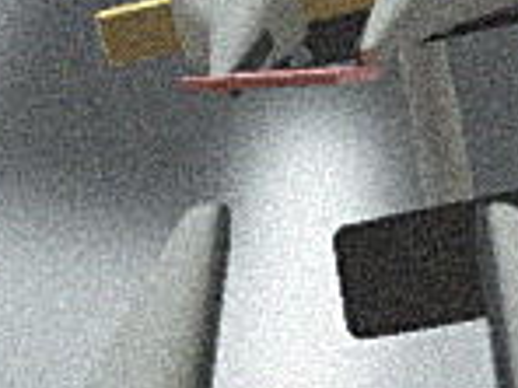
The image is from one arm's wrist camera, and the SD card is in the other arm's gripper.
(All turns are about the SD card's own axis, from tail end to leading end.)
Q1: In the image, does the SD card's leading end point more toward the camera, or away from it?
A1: toward
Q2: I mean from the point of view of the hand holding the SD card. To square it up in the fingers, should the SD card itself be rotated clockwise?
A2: yes
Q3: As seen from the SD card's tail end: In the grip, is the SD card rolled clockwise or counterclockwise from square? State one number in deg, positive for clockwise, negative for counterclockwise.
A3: -9
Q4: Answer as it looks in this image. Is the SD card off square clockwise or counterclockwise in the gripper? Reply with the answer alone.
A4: clockwise
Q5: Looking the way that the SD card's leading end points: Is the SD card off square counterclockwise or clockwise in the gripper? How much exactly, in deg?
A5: counterclockwise, 9 deg
